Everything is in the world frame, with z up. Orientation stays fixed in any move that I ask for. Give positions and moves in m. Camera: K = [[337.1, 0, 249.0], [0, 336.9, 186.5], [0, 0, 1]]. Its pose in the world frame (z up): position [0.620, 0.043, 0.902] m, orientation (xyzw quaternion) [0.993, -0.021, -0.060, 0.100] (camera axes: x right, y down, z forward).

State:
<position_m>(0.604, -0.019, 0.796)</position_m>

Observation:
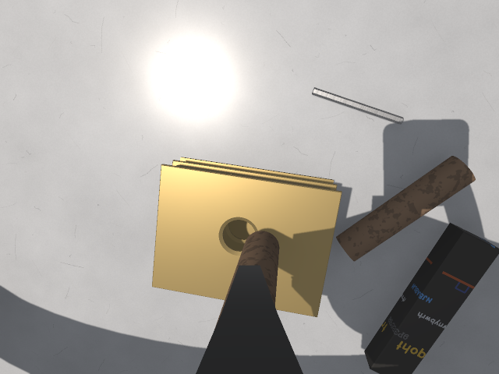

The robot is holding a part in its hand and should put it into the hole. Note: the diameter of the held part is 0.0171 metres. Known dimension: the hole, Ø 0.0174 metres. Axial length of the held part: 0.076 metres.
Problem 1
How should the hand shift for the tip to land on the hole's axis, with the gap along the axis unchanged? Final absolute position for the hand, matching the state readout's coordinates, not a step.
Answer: (0.592, -0.016, 0.796)

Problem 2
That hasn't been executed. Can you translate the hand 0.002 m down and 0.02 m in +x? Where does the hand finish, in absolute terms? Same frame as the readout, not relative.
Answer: (0.624, -0.019, 0.794)
